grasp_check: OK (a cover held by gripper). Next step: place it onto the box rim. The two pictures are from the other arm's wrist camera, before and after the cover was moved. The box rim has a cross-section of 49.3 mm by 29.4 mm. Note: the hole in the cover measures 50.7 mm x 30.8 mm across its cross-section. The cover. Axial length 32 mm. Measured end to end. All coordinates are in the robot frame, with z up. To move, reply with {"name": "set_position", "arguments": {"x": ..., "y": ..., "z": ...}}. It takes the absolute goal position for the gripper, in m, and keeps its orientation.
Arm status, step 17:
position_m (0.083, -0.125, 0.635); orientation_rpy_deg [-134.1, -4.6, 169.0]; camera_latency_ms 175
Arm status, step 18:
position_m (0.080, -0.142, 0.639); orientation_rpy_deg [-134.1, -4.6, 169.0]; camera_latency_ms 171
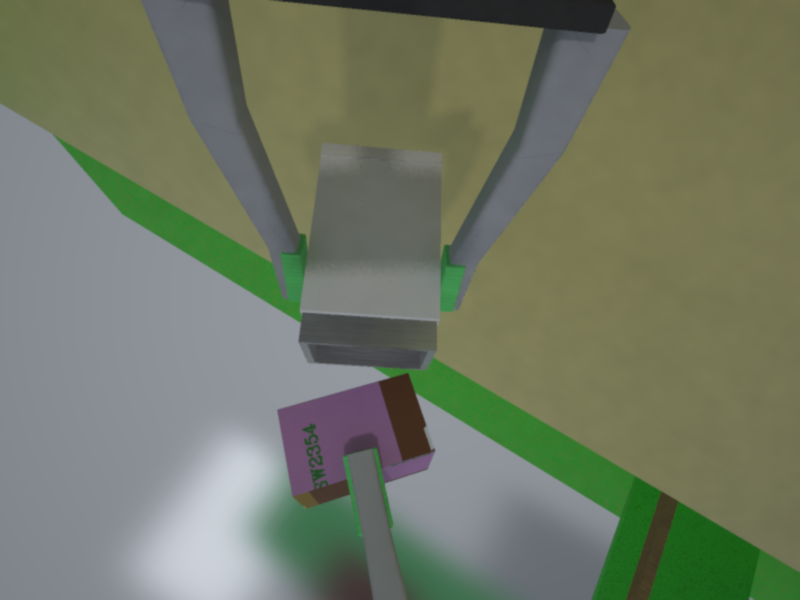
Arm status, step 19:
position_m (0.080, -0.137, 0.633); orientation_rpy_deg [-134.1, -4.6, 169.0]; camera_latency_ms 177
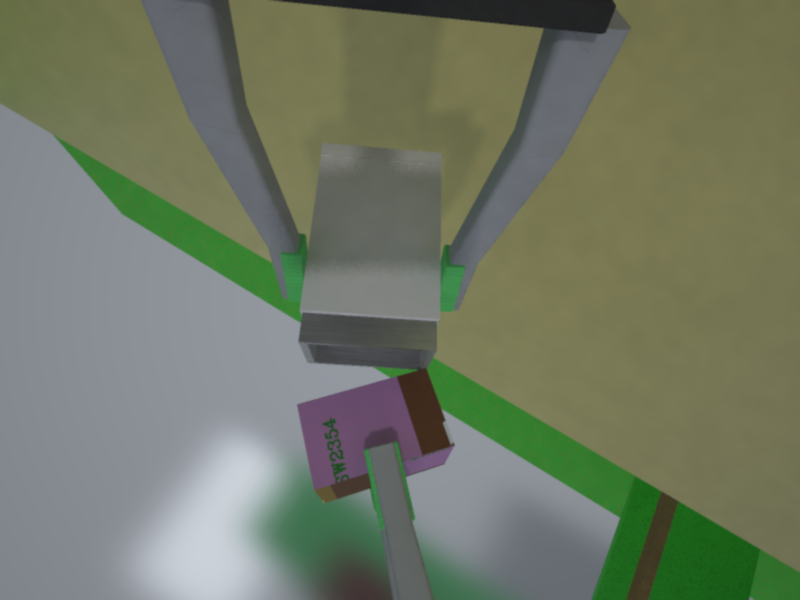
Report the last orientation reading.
[-134.1, -4.6, 169.0]
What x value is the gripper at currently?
0.080
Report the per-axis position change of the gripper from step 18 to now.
(0.000, 0.005, -0.006)
